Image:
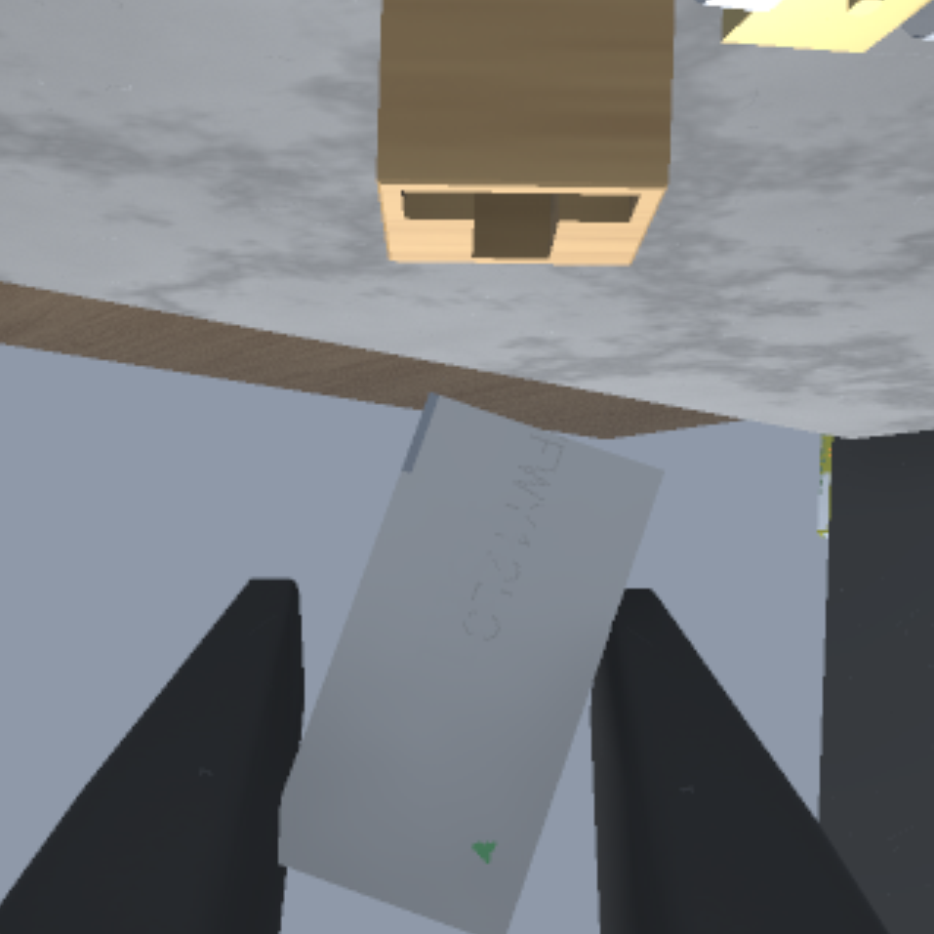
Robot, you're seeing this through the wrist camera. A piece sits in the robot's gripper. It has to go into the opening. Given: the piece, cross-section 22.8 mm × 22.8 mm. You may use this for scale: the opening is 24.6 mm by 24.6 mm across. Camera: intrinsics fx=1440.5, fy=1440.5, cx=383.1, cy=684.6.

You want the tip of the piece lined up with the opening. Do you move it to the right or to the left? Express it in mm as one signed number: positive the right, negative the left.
-3
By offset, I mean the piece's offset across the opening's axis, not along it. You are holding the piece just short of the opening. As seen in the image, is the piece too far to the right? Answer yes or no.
Yes
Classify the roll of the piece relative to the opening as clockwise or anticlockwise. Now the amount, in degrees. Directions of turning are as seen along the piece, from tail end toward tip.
1° anticlockwise
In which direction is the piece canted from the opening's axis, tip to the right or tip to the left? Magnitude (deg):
17° right
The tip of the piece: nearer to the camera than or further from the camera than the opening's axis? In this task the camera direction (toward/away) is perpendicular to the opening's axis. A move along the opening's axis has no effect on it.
Nearer
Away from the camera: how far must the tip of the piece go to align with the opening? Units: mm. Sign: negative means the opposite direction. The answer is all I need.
17
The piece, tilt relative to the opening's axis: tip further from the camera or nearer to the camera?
Further
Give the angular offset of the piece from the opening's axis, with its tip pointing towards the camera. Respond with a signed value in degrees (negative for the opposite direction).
-10
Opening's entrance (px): (515, 228)
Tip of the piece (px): (536, 467)
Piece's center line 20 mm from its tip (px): (470, 653)
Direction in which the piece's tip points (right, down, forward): [0.34, -0.93, 0.13]
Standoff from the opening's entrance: 29 mm
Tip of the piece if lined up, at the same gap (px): (506, 487)
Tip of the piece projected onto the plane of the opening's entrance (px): (546, 177)
